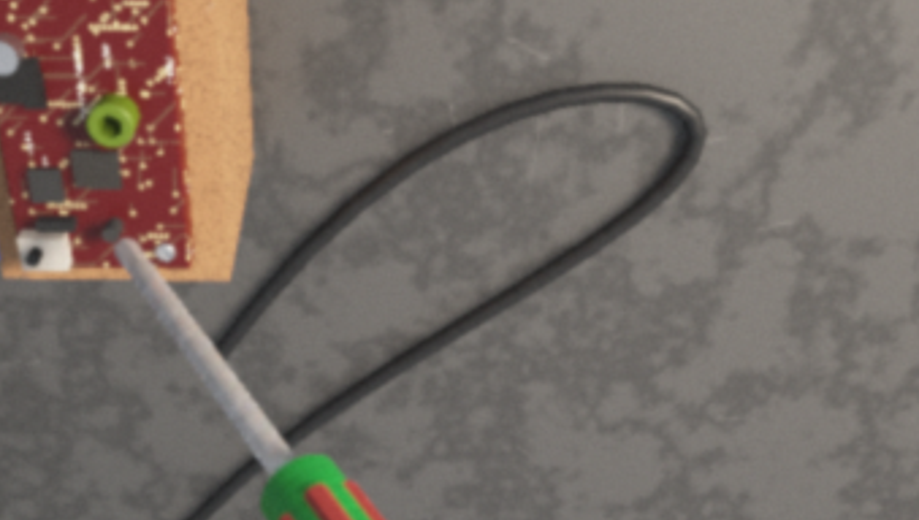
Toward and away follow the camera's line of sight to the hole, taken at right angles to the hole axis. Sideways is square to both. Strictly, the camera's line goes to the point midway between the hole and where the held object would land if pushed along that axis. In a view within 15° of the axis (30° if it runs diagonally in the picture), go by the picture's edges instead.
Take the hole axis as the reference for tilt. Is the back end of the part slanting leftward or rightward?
It slants rightward.
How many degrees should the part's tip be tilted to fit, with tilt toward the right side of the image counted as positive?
29°
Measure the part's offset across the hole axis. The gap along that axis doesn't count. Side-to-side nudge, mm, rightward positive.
-13.1 mm
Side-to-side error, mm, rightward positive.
13.1 mm
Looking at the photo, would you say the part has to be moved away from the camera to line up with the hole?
No
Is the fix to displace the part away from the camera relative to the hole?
No
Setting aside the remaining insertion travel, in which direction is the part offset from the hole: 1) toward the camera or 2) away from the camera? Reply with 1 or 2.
2
